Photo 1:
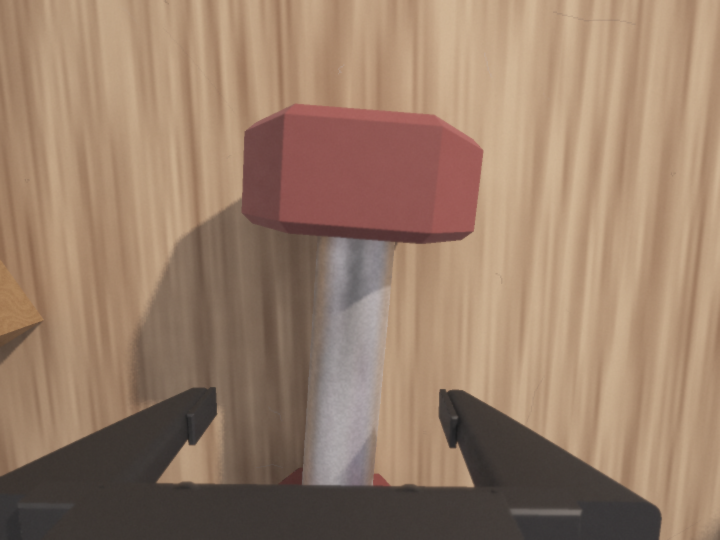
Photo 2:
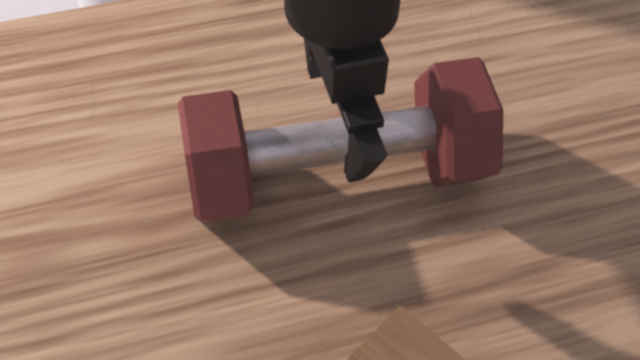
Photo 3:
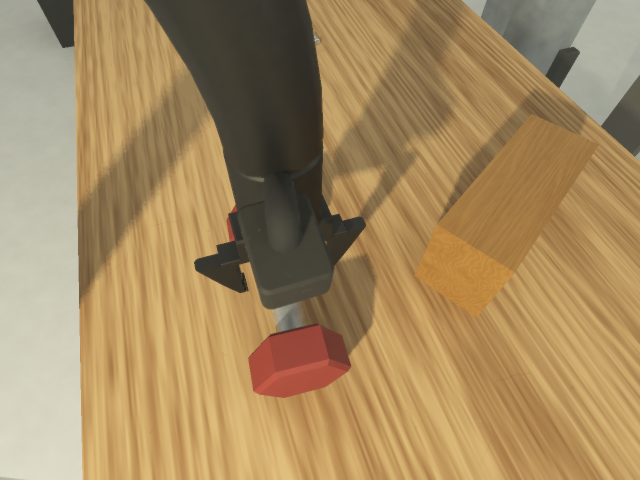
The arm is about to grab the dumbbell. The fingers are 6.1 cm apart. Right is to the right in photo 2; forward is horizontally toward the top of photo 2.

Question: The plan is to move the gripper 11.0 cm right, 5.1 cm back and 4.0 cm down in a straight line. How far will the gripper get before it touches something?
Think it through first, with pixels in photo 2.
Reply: Path of the gripper's tip: (334, 122) to (547, 253)
Height above the table: 5.3 cm to 1.3 cm
After 3.6 cm, a finger hits the dumbbell at (369, 115).
Answer: About 3.6 cm
